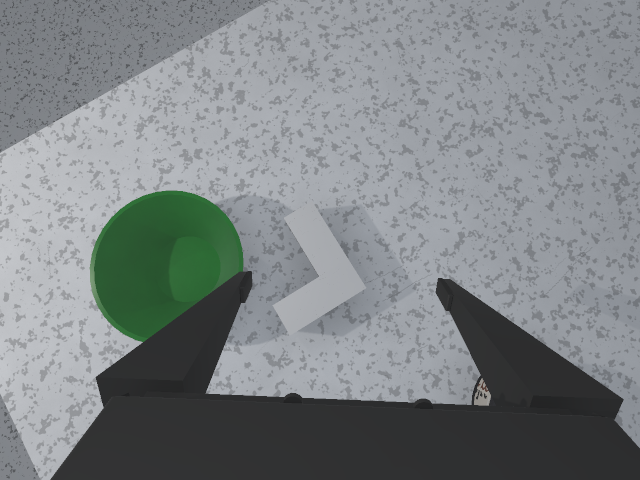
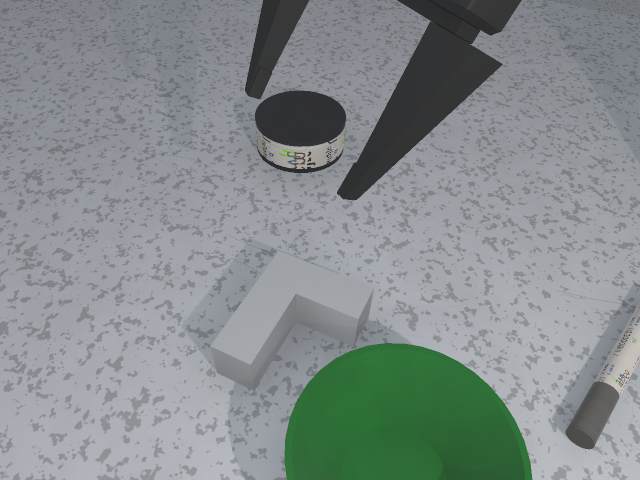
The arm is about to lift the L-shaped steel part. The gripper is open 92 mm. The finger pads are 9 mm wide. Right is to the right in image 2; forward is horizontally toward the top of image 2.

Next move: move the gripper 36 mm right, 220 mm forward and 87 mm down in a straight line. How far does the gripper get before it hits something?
All the way
